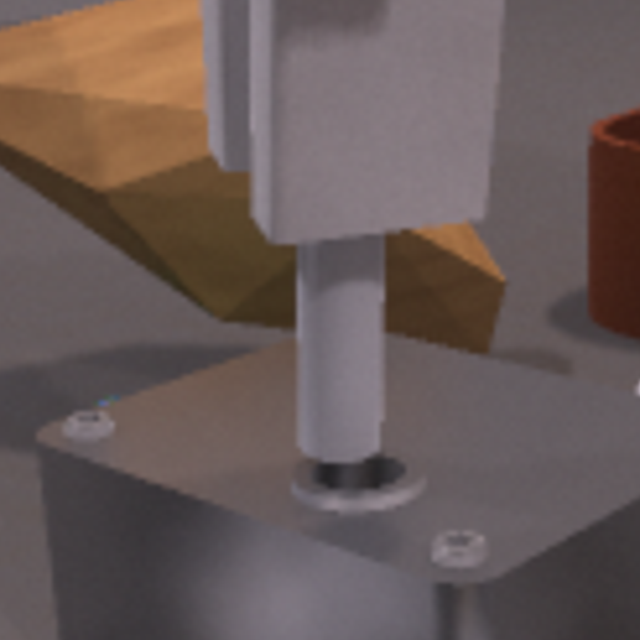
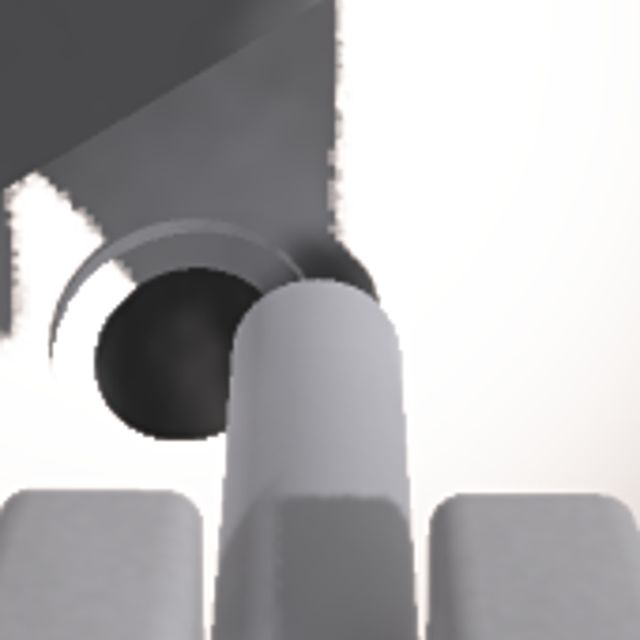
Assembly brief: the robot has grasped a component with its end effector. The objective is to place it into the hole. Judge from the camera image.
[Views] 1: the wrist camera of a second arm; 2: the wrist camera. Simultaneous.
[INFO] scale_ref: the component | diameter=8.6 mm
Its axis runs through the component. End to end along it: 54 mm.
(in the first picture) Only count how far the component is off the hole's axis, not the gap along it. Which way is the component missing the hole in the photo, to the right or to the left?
It's missing it to the left.

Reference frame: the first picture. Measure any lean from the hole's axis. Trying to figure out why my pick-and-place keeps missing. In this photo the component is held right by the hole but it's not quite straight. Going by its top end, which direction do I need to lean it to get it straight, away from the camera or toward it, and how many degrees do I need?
Away from the camera, 11°

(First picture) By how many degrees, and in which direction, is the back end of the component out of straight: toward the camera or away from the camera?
11°, toward the camera

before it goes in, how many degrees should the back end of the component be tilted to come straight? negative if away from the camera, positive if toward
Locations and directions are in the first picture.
-11°

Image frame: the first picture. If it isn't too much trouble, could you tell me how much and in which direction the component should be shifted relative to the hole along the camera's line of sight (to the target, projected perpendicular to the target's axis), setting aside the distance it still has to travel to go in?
6.1 mm toward the camera

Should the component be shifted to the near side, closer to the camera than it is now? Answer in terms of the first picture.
Yes

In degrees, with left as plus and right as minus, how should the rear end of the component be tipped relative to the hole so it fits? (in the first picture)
+3°

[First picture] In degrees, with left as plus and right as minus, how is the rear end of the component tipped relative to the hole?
-3°

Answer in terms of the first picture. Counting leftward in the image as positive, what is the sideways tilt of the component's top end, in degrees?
-3°
